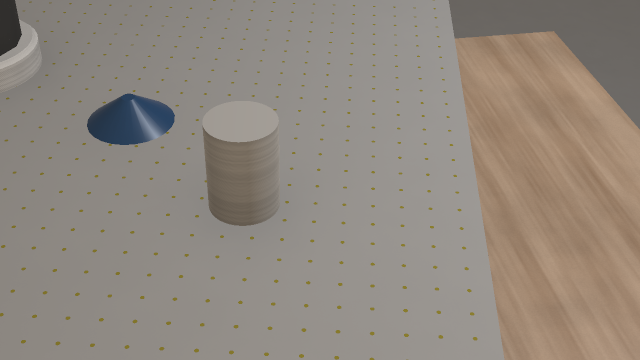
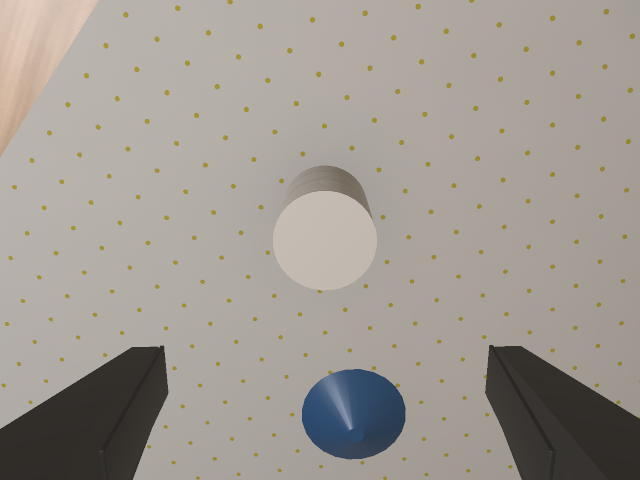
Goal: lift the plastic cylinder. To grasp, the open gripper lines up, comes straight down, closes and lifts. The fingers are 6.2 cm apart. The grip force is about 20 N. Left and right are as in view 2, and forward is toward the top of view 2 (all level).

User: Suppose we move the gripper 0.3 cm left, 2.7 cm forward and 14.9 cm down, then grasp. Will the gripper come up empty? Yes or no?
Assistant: Yes

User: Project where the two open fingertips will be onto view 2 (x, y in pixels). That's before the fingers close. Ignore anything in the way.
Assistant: (247, 135) and (393, 134)

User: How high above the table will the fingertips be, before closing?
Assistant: 2.1 cm
